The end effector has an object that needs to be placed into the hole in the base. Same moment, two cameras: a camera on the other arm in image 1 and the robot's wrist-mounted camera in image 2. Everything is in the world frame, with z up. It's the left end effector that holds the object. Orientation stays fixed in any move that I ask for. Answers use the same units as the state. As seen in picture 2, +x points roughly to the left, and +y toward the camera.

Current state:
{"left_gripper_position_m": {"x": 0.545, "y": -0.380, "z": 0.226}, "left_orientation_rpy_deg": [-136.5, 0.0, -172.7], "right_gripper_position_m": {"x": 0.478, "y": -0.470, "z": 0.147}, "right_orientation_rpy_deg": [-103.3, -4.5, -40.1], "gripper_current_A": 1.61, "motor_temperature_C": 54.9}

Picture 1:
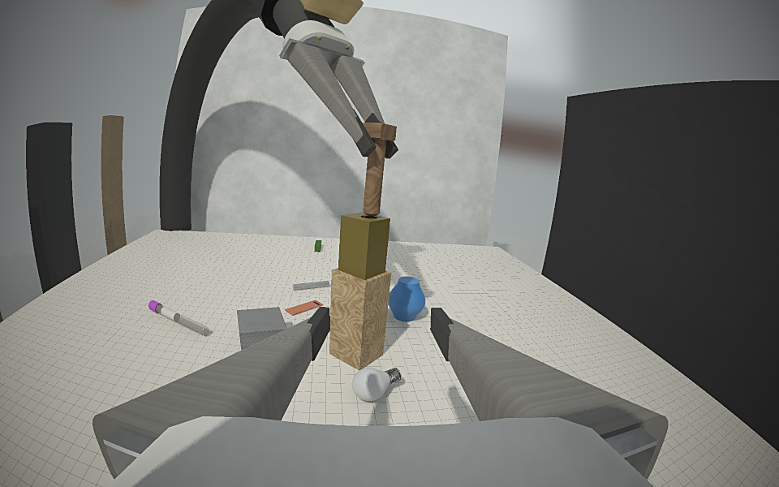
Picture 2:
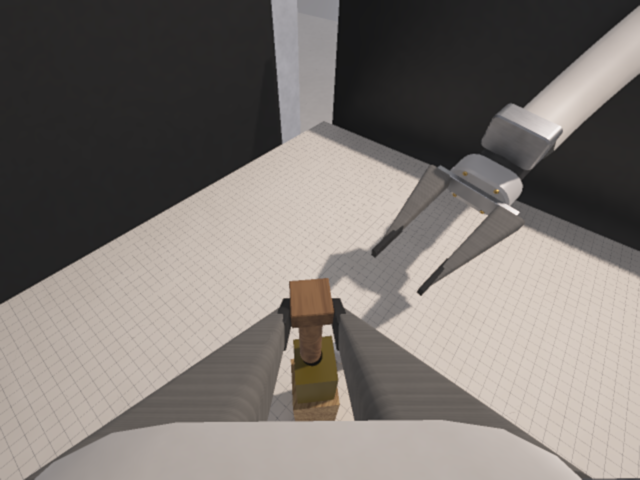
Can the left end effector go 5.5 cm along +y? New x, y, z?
{"x": 0.545, "y": -0.325, "z": 0.226}
